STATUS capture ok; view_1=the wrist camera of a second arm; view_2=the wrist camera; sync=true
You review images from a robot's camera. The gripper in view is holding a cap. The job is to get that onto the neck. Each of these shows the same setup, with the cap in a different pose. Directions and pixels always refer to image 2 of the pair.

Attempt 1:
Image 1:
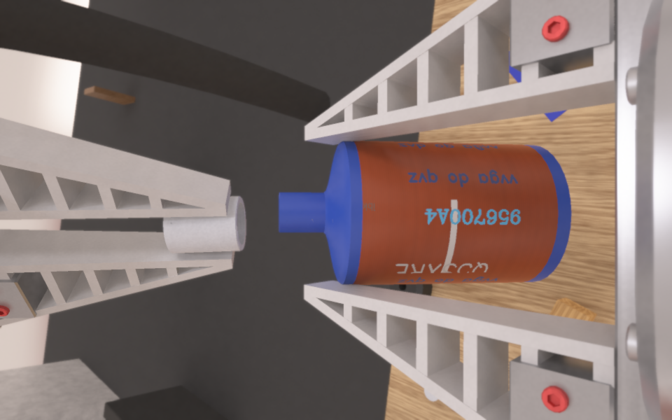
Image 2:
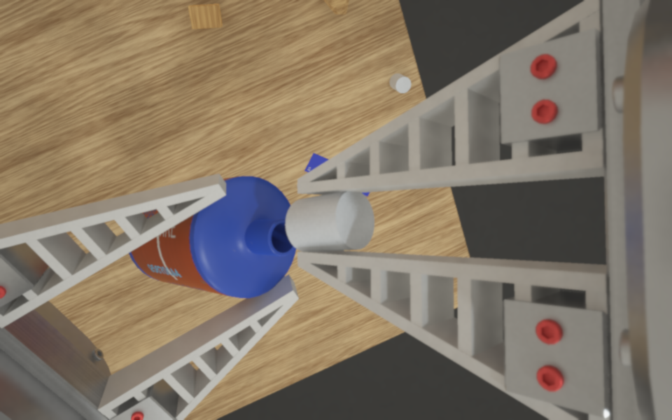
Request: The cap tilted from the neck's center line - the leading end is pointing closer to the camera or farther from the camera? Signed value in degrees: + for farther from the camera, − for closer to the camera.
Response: -2
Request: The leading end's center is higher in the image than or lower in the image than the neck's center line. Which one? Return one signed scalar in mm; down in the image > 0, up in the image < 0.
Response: -4.1
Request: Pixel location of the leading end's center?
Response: x=305, y=225
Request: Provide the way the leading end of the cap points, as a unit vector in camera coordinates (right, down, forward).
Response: [-0.73, 0.10, 0.67]

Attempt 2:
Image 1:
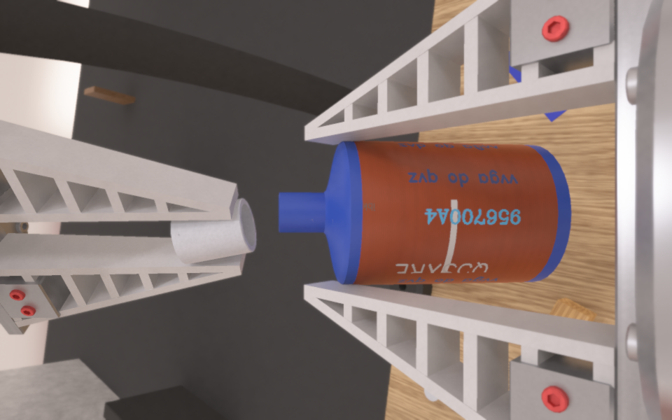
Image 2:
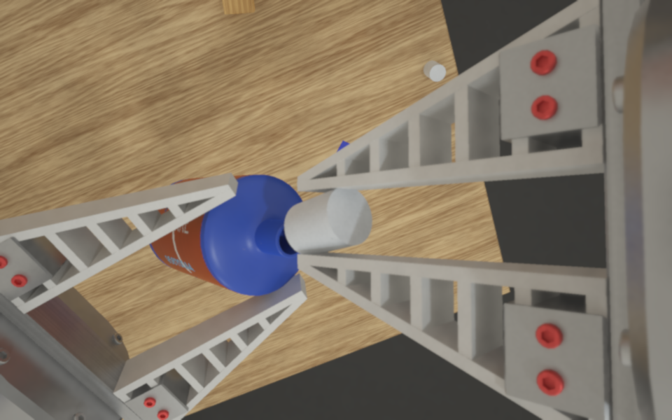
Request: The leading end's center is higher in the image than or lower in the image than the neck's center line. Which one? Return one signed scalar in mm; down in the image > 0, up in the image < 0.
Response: -3.9
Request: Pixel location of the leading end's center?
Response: x=306, y=229
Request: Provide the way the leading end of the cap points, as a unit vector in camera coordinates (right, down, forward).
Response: [-0.64, 0.22, 0.73]
